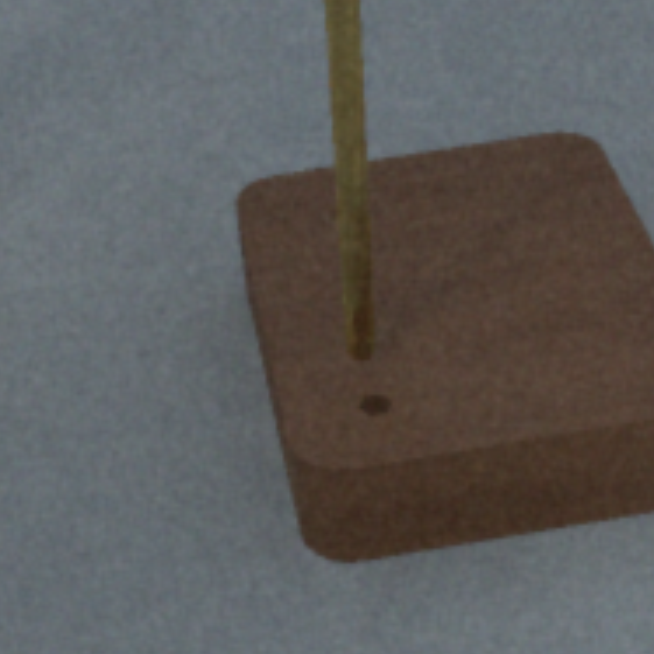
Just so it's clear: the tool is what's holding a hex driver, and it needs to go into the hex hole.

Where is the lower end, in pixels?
(360, 351)

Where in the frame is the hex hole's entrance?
(375, 404)

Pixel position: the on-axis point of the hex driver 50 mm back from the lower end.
(344, 36)

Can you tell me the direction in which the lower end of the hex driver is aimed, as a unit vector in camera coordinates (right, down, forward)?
[0.06, 0.65, 0.76]

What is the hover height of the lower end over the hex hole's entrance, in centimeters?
0.3 cm

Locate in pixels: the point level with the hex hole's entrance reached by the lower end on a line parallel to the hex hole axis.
(362, 371)

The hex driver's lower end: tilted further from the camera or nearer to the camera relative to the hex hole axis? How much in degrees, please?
further, 18.5 degrees

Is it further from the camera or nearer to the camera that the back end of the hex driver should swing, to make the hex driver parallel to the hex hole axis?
further

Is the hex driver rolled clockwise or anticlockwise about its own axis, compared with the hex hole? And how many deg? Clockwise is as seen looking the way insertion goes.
Unclear from this view: somewhere between 7.0 degrees clockwise and 36.0 degrees anticlockwise. A closer look or another angle would help.

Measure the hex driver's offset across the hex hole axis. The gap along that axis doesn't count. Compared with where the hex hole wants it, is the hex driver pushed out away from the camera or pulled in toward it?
Pushed out

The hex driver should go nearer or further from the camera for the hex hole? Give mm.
Nearer, 6 mm.
